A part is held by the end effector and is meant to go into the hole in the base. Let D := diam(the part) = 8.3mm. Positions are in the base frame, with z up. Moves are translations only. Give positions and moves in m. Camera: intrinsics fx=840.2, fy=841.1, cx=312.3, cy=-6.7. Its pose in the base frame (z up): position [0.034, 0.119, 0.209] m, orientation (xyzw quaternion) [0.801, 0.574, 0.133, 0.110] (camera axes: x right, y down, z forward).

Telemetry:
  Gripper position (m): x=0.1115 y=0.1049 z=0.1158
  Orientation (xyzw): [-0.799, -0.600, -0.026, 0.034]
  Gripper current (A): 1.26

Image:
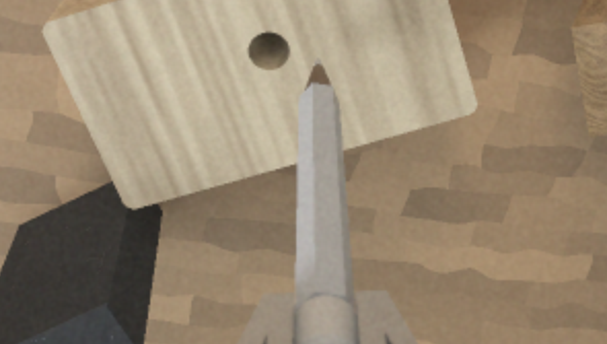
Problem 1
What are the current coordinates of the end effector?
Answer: x=0.1115 y=0.1049 z=0.1158
